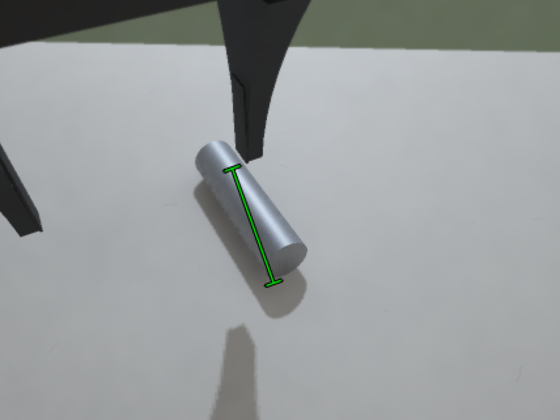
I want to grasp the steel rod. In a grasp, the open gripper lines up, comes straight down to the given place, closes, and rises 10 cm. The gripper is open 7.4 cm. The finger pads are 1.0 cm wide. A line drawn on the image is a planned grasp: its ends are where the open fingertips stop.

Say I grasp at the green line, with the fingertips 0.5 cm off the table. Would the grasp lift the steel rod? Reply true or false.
false
